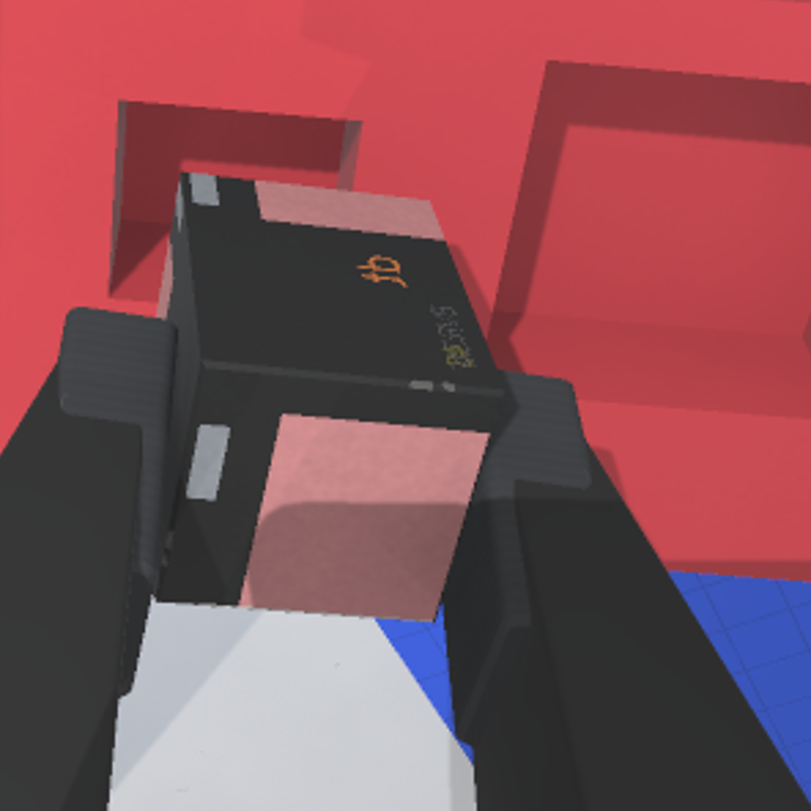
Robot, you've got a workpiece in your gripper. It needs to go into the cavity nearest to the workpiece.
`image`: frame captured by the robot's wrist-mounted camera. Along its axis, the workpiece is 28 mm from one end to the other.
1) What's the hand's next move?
Swing the workpiece's back end 5.8° left and 4.1° farther from the camera, pivoting on its leading end. Roll it 5.0° counterclockwise, as seen from its back end. Shift the workpiece 4.9 mm left. Then guide it straight in.

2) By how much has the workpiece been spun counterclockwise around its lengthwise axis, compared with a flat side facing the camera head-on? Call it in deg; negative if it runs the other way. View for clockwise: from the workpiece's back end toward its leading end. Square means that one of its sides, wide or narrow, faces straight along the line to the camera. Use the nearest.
-20.3

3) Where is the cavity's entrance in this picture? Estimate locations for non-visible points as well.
(230, 213)

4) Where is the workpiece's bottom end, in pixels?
(283, 292)

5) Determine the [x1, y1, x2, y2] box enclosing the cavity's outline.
[107, 99, 362, 317]

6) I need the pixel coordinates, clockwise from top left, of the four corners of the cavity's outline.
(118, 99), (362, 121), (333, 317), (107, 298)

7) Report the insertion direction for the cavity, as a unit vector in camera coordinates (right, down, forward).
[0.02, -0.53, 0.85]

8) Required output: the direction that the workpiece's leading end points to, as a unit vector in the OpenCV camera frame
[-0.08, -0.46, 0.88]

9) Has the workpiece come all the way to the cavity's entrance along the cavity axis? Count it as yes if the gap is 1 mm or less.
no

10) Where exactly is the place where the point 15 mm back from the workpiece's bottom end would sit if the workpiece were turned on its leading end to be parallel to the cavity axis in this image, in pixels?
(283, 404)

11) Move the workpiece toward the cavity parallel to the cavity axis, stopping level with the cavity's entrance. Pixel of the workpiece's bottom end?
(282, 211)

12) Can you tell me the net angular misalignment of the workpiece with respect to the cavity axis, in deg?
7.1
